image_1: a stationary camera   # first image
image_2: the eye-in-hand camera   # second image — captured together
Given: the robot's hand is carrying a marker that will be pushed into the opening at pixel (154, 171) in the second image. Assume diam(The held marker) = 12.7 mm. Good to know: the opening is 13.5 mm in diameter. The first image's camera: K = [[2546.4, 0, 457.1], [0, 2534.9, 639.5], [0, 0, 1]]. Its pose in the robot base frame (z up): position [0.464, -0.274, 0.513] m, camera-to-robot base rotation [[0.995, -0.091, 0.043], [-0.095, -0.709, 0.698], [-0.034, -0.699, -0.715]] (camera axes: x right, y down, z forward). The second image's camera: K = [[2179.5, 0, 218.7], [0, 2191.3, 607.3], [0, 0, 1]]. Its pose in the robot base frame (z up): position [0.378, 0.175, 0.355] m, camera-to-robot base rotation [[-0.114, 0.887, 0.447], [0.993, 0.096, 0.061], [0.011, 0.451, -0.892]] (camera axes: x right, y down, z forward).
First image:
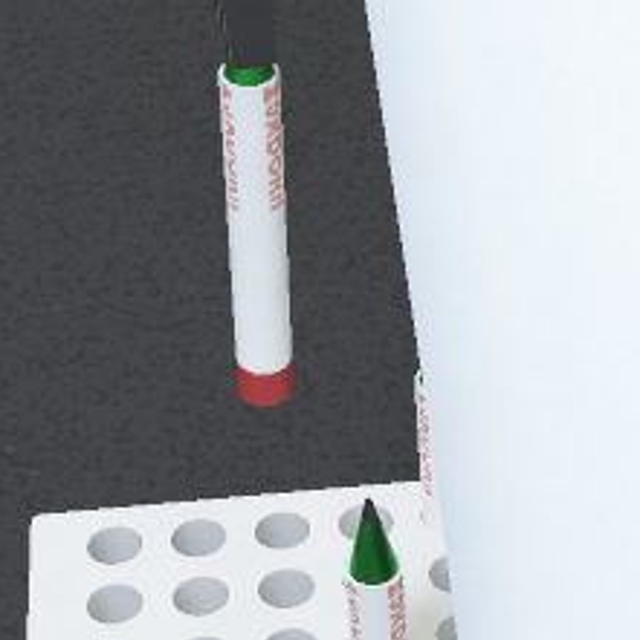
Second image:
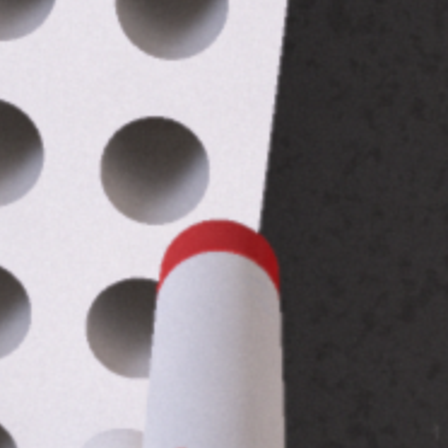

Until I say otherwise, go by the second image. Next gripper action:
Tilt the marker's back end 3° toward the viewer, pivoting on its leading end. Move the marker 7.4 mm to the left. Then slide it straight in.
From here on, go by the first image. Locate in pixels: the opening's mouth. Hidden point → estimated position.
(282,530)
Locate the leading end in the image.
(265,391)
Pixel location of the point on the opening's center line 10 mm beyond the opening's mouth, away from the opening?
(278,500)
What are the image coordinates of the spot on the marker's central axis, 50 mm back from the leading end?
(256,218)
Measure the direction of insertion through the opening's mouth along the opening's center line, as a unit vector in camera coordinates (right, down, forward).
[0.03, 0.70, 0.71]
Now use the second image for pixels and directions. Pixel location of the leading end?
(219,272)
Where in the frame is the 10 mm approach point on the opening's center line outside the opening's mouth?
(153,194)
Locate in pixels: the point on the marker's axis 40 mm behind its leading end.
(214,431)
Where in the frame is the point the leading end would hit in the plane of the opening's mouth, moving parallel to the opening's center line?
(215,174)
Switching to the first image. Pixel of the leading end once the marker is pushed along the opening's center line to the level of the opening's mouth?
(279,509)
